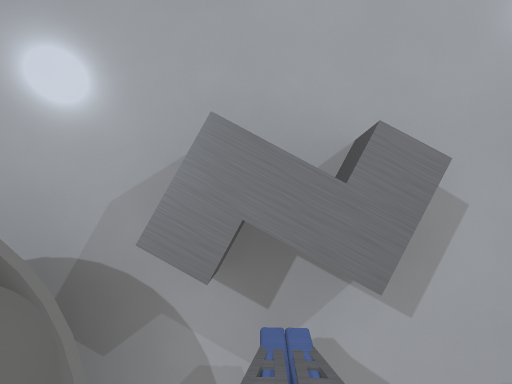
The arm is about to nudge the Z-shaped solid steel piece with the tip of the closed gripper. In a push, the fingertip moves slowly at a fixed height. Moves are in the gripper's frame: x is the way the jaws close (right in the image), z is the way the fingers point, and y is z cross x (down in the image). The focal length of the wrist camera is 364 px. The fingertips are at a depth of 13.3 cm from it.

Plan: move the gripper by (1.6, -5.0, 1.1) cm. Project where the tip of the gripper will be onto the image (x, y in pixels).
(329, 204)

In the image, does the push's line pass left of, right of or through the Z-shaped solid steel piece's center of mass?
Right of it

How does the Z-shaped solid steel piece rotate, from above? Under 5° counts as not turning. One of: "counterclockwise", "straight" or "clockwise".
counterclockwise
